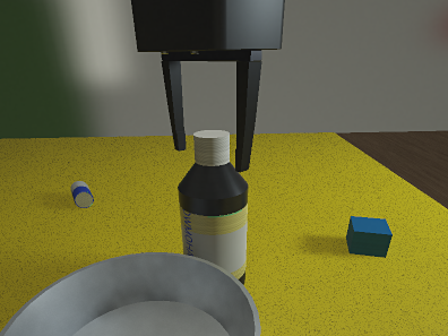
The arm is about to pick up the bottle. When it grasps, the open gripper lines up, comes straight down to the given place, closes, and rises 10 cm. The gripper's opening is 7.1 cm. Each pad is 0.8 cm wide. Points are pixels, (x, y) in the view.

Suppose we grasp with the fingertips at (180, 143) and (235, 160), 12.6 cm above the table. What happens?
It's held firmly, and lifts cleanly.
